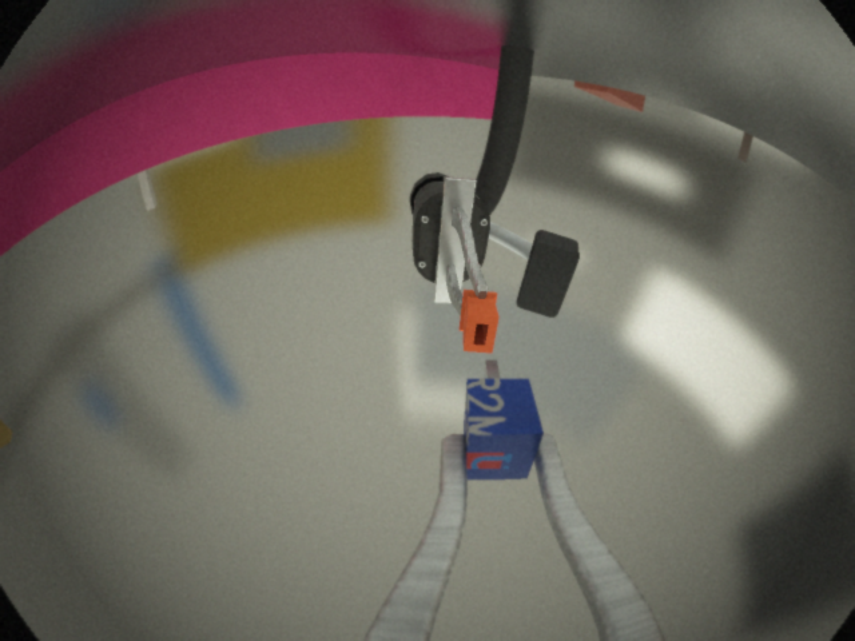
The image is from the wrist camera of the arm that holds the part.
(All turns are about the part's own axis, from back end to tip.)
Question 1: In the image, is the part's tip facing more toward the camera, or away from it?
Away
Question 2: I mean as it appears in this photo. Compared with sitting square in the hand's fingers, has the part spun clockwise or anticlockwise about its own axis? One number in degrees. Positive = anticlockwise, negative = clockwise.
0
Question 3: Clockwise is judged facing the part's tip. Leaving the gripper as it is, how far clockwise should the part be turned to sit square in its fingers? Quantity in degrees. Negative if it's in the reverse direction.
0
